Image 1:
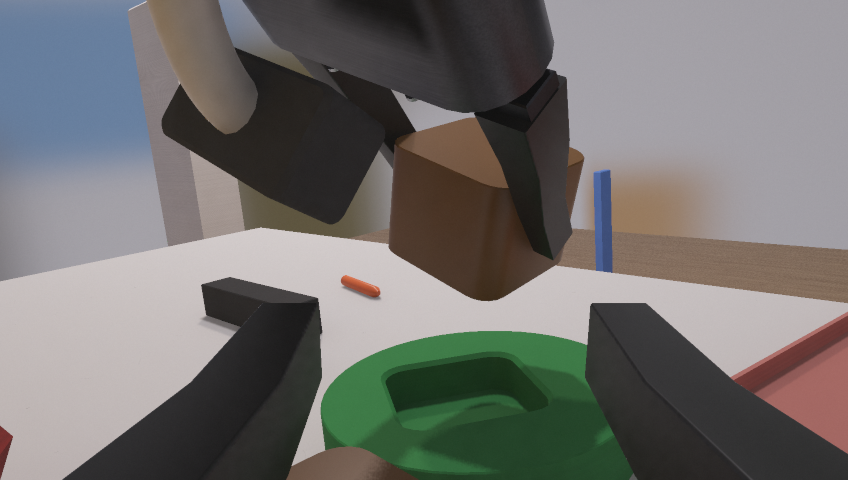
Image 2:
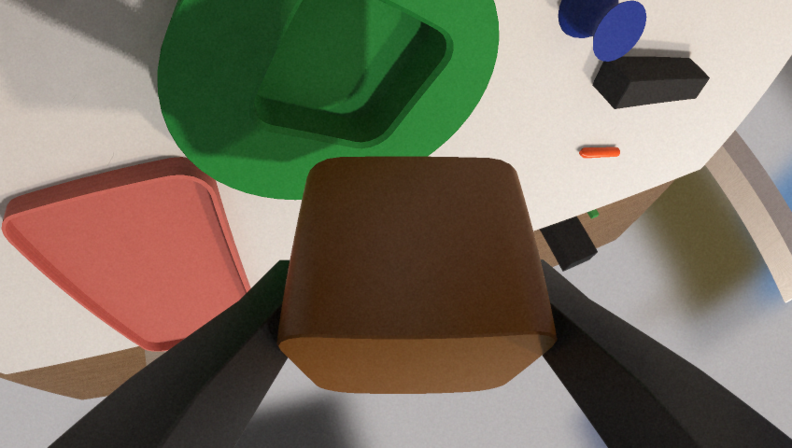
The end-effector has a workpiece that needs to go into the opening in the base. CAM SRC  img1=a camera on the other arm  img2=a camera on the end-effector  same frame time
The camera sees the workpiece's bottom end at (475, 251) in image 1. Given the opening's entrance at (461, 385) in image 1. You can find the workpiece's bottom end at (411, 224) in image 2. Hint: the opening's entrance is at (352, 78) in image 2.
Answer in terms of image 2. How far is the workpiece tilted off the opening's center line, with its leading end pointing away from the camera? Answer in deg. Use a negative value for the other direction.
12

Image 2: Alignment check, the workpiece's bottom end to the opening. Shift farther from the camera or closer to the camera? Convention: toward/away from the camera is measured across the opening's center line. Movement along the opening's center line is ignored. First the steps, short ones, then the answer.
Image 2: leading end at (411, 224), opening at (352, 78)
Image 1: leading end at (475, 251), opening at (461, 385)
Let g be the gap along the axis, d the offset away from image 2's camera, and s the offset to the right in image 2
s ≈ -1.7 mm
In image 2 it looks 47.9 mm out along the axis: 0.62 g + 0.79 d + 0.01 s = 47.9
In image 1 it looks 55.5 mm out along the axis: 0.91 g + 0.37 d + 0.19 s = 55.5
Solving: g = 53.9 mm, d = 18.4 mm
=> Closer

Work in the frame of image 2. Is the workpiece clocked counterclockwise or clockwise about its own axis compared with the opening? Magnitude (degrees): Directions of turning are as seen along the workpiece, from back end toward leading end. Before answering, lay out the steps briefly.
Across its leading end, its midline runs from (318, 224) to (502, 225)
Matched to the opening, that would run from (326, 189) to (477, 252)
So it's rolled about 35° counterclockwise
=> Counterclockwise, 35°

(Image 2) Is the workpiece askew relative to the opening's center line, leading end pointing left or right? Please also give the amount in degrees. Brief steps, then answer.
Leading end at (411, 224)
30 mm back along its center line: (413, 314)
If it were straight, that would be at (448, 312)
The difference has a component of 31.9 px left
At about 3.62 px/mm, that's 31.9 / 3.62 = 8.8 mm
Its back end leans asin(8.8 / 30) = 17° that way, so its leading end points right
=> Right, 17°

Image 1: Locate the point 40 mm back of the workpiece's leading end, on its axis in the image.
(488, 164)

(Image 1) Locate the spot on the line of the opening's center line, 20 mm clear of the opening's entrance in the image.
(458, 340)

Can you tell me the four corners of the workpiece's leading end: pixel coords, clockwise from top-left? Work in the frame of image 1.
(377, 245), (466, 207), (570, 256), (486, 308)

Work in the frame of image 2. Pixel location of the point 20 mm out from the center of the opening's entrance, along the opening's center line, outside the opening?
(368, 112)

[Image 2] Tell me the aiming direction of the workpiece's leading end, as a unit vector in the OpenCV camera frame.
[0.00, -0.81, 0.59]

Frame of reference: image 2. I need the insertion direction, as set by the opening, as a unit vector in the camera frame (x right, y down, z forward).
[-0.33, -0.82, 0.46]

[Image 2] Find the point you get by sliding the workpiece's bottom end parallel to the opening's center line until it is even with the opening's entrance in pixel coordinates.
(363, 113)

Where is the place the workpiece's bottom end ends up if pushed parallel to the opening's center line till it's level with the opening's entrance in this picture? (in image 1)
(483, 368)

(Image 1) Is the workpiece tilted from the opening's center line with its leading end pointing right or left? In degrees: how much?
Left, 10°

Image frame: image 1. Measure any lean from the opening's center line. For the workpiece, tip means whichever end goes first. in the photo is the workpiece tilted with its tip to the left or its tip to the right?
left

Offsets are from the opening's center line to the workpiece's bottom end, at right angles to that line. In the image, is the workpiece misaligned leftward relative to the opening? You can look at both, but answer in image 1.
No
